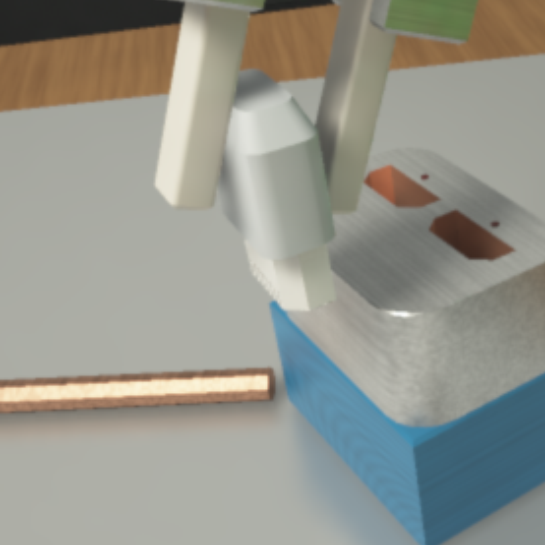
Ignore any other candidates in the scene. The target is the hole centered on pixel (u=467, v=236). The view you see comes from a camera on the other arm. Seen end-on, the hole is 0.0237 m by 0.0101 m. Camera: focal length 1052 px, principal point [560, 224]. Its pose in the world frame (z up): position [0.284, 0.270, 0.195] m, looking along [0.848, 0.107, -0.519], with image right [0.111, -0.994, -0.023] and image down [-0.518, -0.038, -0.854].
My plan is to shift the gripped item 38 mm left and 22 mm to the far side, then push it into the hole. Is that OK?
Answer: No. That move goes the wrong way. Roll the gripped item 3° counterclockwise, as seen from its upper end. Move the gripped item 38 mm right and 22 mm to the far side. Then push it straight in.
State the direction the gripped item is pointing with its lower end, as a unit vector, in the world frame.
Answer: [0.00, -0.01, -1.00]
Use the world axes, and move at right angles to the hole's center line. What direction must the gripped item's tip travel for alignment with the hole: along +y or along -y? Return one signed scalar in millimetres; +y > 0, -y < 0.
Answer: -29
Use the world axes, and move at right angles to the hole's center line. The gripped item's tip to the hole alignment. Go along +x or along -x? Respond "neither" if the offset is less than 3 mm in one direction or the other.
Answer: +x
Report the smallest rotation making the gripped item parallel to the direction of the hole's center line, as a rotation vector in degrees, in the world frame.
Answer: [1, 0, 0]
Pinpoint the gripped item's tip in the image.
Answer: [289, 282]
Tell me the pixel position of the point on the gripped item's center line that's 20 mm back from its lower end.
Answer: [271, 195]
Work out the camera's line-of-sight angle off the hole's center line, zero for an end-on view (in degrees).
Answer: 58
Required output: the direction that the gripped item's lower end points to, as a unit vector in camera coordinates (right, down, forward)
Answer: [0.04, 0.85, 0.52]
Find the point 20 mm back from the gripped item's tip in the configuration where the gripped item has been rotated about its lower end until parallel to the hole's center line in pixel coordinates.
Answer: [273, 195]
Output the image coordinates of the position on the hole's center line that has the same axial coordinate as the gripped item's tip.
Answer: [464, 205]
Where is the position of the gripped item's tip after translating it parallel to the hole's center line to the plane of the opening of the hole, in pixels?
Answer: [296, 316]
